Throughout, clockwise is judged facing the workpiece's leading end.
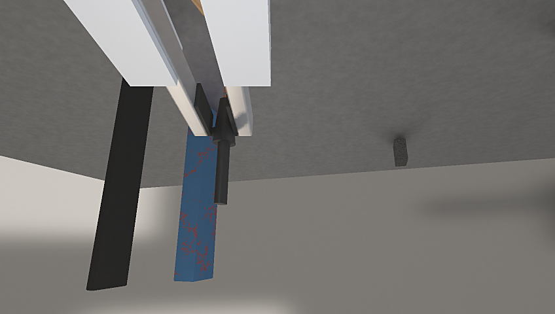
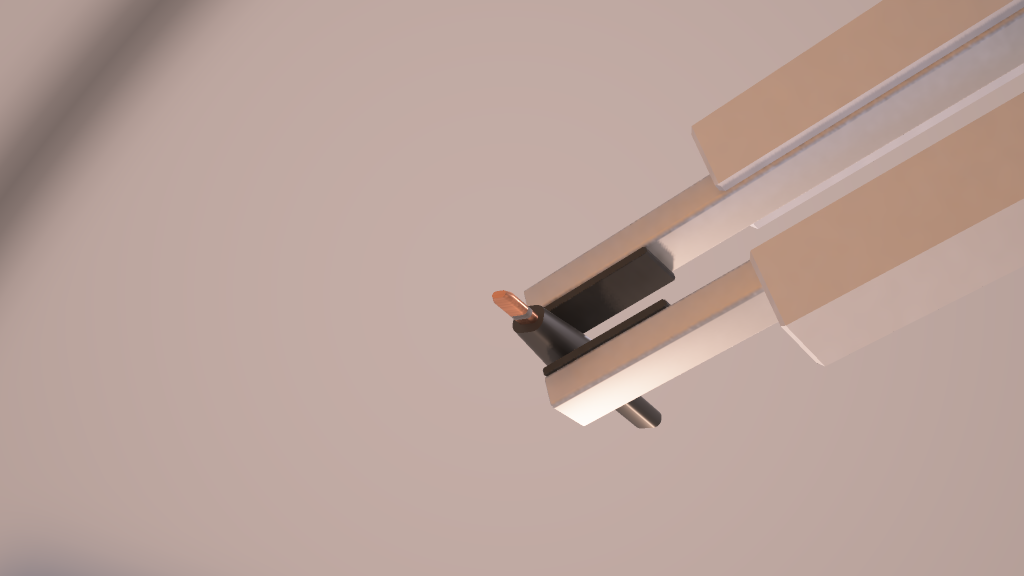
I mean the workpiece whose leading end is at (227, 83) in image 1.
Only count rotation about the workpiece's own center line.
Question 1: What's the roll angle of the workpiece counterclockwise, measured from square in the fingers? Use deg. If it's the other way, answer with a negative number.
-23
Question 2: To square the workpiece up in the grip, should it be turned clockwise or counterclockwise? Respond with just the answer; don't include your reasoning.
Counterclockwise
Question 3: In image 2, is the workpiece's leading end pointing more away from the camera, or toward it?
Toward
